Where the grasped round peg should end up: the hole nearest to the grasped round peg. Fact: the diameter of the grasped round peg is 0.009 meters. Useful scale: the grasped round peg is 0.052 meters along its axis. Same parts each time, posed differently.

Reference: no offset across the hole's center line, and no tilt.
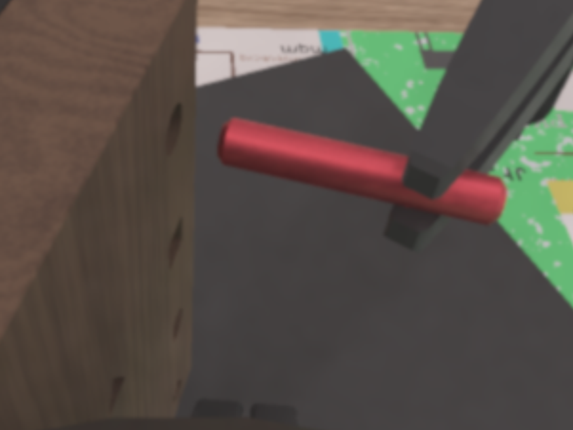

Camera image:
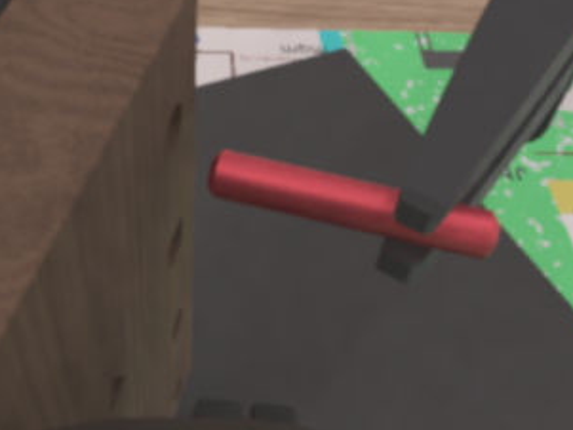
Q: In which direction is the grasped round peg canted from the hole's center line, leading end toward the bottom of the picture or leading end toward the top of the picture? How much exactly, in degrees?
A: 0°
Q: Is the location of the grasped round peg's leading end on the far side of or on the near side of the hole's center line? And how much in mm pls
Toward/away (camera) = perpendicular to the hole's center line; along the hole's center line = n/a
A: Near side, 1.3 mm
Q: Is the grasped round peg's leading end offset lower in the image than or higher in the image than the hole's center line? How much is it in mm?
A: Lower, 6.1 mm
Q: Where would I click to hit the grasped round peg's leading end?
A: (211, 171)
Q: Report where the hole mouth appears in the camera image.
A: (174, 129)
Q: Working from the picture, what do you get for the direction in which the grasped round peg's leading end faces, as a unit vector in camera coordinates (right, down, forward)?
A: [-0.97, -0.22, 0.10]

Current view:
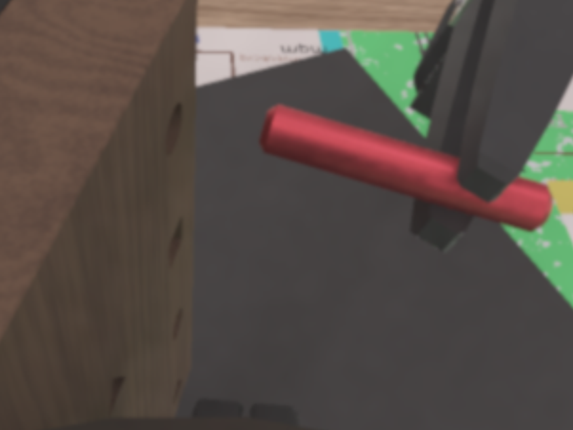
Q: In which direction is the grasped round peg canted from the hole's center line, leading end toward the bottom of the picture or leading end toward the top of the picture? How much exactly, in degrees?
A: Up, 4°
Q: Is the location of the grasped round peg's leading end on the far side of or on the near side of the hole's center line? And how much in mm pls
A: Near side, 4.2 mm
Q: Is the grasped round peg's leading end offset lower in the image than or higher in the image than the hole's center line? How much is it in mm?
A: Higher, 4.0 mm
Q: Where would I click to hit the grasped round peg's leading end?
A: (263, 126)
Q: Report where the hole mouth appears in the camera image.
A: (174, 129)
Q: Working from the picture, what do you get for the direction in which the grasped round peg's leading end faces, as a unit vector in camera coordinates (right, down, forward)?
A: [-0.96, -0.29, 0.03]

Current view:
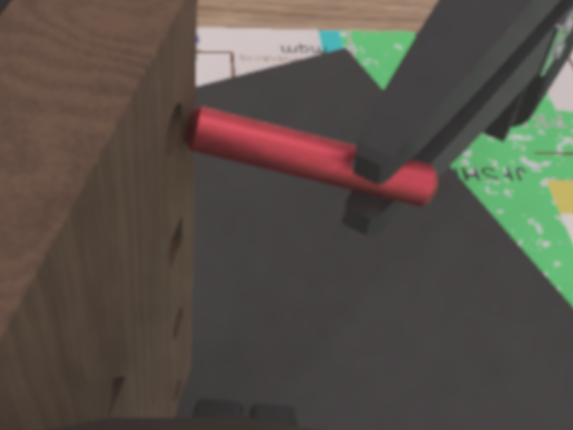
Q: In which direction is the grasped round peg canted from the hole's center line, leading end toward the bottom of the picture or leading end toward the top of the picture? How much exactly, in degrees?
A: Up, 1°
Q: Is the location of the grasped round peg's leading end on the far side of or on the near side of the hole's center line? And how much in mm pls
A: Far side, 6.9 mm
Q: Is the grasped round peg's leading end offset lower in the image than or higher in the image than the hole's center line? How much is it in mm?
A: Higher, 1.1 mm
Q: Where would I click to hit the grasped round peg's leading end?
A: (188, 126)
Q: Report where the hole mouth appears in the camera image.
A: (174, 129)
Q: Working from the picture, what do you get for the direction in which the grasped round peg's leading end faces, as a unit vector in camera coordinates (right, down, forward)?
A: [-0.96, -0.23, -0.18]
